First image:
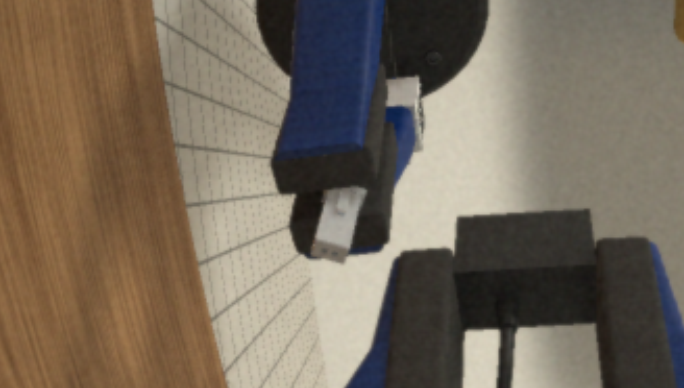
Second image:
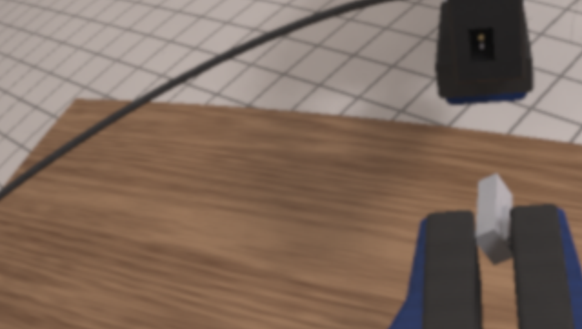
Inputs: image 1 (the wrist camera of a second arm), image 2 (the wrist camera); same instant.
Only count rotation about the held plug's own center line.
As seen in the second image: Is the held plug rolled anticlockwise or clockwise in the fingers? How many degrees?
26° anticlockwise
